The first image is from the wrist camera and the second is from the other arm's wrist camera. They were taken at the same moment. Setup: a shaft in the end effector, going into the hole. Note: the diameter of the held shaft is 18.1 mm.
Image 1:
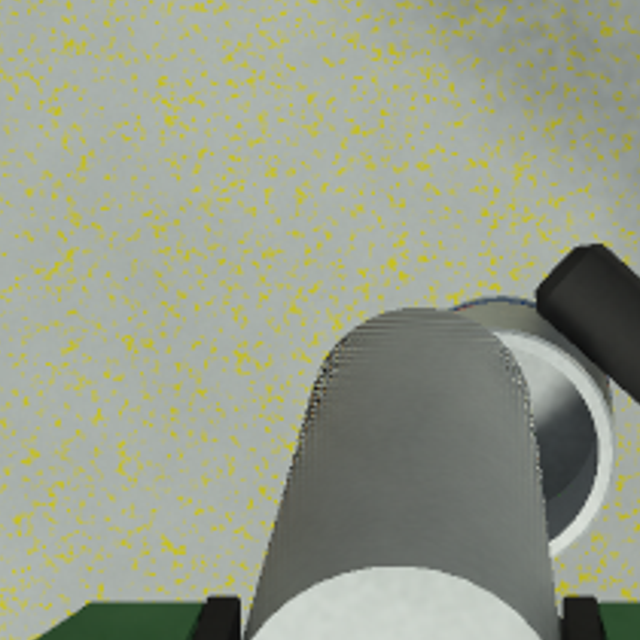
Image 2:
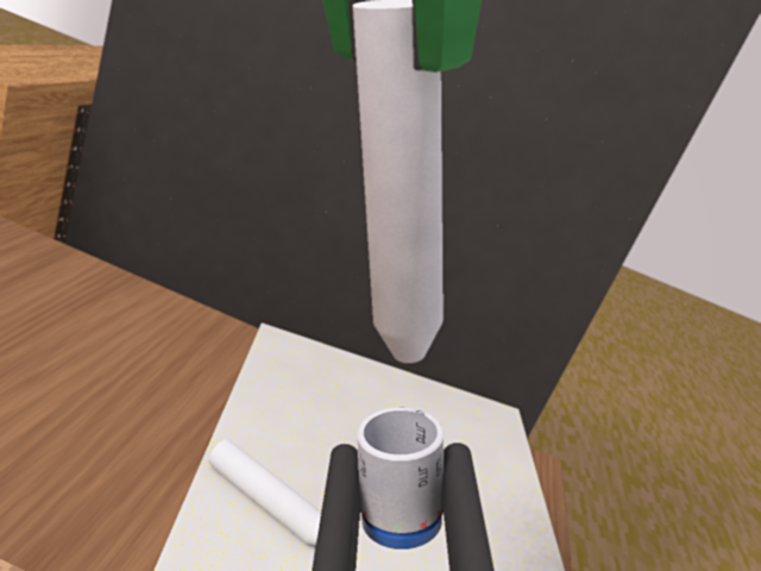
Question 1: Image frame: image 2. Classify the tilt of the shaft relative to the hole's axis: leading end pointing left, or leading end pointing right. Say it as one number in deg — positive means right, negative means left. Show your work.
Leading end at [409, 353]
50 mm back along its center line: [402, 175]
If it were straight, that would be at [407, 170]
The difference has a component of 4.9 px left
At about 4.24 px/mm, that's 4.9 / 4.24 = 1.2 mm
Its rear end leans asin(1.2 / 50) = 1° that way, so its leading end points right
=> 1
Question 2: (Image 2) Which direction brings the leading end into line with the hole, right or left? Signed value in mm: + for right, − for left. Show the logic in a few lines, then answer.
Leading end at [409, 353], hole at [400, 431]
Gap along the axis ≈ 18.2 mm
Pushed straight in, it lands at [409, 411]
Its miss has a component of 9.7 px right
Scale that way ≈ 3.67 px/mm
Offset = 9.7 / 3.67 = 2.6 mm
=> -2.6
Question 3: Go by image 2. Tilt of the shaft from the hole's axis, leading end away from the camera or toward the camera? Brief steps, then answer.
Leading end at [409, 353]
50 mm back along its center line: [402, 175]
If it were straight, that would be at [407, 170]
The difference has a component of 4.1 px toward the camera
At about 1.03 px/mm, that's 4.1 / 1.03 = 4.0 mm
Its rear end leans asin(4.0 / 50) = 5° that way, so its leading end points away from the camera
=> away
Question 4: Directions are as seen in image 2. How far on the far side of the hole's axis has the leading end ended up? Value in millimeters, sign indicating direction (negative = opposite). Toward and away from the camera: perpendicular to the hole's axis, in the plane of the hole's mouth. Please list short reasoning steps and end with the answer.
Leading end at [409, 353], hole at [400, 431]
Gap along the axis ≈ 18.2 mm
Pushed straight in, it lands at [409, 411]
Its miss has a component of 20.3 px away from the camera
Scale that way ≈ 2.15 px/mm
Offset = 20.3 / 2.15 = 9.4 mm
=> 9.4
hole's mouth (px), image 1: [491, 452]
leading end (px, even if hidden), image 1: [422, 389]
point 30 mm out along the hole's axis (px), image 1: [478, 511]
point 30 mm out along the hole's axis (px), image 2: [398, 331]
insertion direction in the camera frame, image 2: [0.03, 0.92, 0.39]
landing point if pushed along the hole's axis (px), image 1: [434, 363]
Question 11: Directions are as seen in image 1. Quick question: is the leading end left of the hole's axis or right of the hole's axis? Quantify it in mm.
left, 5.2 mm
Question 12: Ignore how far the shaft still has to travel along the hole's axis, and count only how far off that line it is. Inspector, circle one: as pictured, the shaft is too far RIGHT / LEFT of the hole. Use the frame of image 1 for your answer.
Left
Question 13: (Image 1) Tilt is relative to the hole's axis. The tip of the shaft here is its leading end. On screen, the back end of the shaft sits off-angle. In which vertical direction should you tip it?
Up
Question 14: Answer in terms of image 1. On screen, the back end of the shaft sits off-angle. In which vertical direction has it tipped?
Down
